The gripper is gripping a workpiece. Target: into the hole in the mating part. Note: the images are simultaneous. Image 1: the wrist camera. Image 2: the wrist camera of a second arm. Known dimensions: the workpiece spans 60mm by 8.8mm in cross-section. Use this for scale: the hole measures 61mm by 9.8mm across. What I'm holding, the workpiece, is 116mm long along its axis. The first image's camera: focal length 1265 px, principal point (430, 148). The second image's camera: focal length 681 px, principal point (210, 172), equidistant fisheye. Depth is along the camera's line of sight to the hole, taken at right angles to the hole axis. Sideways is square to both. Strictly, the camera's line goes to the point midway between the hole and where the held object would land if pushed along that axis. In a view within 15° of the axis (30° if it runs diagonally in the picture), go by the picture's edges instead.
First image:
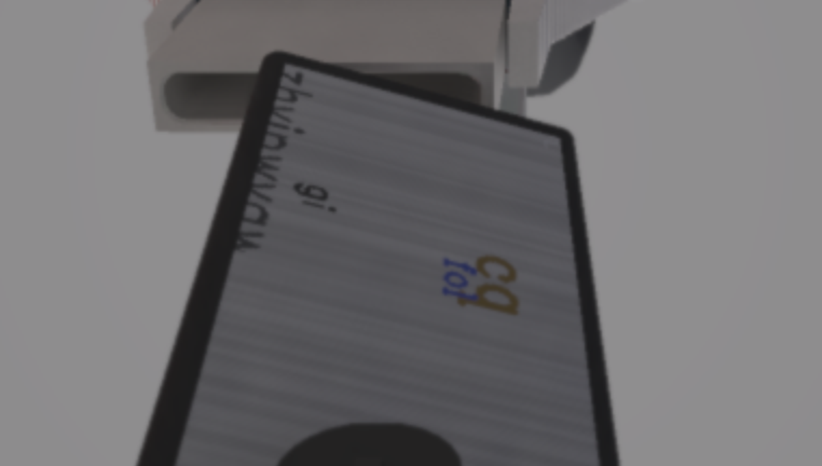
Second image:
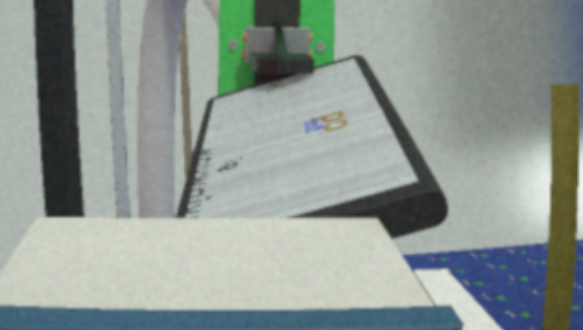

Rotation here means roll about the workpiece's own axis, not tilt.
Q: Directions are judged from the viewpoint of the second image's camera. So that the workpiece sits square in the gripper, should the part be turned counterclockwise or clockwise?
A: clockwise

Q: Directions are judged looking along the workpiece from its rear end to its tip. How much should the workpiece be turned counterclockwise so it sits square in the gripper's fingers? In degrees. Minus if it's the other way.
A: 19

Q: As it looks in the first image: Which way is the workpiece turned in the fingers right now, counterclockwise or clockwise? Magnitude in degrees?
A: clockwise, 19°

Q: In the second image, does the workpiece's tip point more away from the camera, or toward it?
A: toward

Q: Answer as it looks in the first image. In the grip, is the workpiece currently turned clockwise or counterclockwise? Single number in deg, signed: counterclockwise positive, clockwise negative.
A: -19
